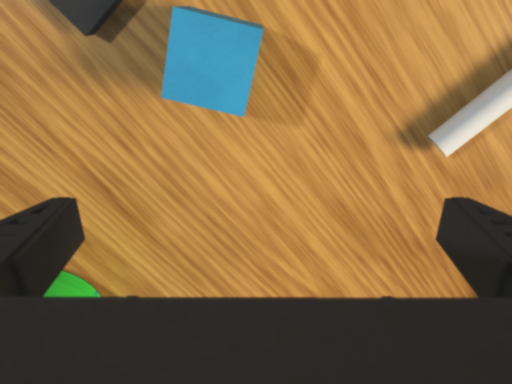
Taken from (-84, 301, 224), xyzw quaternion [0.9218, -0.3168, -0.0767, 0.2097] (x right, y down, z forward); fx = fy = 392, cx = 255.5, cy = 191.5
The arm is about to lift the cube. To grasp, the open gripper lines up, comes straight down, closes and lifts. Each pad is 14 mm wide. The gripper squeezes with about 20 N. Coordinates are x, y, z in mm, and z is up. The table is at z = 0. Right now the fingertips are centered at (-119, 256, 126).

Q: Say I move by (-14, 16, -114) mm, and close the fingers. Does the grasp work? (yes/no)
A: no
